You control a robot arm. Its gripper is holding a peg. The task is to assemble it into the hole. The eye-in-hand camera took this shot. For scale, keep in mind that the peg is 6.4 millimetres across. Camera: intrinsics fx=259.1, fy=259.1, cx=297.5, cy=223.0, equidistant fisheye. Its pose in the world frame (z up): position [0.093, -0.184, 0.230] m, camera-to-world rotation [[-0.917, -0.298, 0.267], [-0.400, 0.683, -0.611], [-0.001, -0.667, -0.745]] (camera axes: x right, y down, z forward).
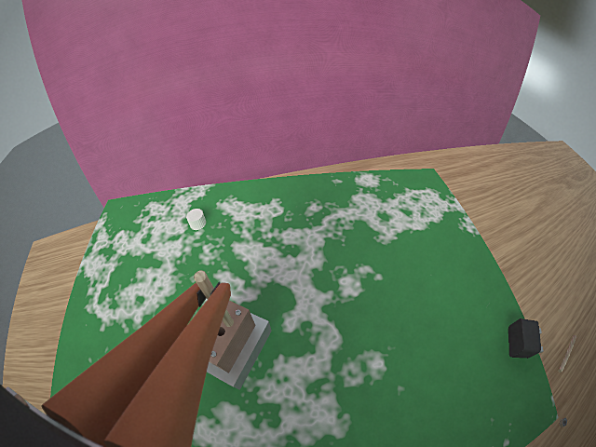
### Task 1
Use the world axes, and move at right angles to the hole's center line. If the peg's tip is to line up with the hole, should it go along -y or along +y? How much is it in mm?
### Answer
+y, 8.1 mm
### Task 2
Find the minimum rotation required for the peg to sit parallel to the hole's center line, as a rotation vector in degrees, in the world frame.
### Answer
[0, 0, 0]
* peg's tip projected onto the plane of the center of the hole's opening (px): (229, 323)
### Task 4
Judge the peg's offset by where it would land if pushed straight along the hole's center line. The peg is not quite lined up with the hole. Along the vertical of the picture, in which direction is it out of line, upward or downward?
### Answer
Upward
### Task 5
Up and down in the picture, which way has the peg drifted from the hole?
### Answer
Up
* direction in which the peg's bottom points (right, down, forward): [0.00, 0.67, 0.74]
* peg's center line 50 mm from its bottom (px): (207, 289)
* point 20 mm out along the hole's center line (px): (212, 321)
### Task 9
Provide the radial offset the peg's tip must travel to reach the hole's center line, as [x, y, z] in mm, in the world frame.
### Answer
[3.1, 8.1, 0.0]
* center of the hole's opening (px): (220, 331)
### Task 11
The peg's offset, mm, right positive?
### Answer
6.1 mm
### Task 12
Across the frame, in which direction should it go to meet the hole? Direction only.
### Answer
left
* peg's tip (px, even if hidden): (229, 322)
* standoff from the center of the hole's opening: 2.0 mm
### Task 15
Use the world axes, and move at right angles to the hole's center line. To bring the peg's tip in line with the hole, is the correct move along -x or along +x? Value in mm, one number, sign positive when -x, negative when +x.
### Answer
-3.1
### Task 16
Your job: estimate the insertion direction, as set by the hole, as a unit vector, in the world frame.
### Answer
[0.00, 0.00, -1.00]
